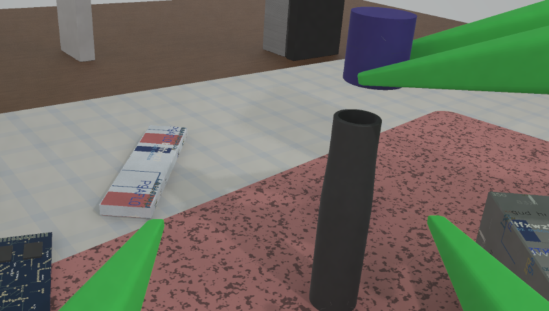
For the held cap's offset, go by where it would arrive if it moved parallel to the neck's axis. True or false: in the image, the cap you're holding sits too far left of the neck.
False
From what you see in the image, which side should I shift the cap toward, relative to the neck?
The left
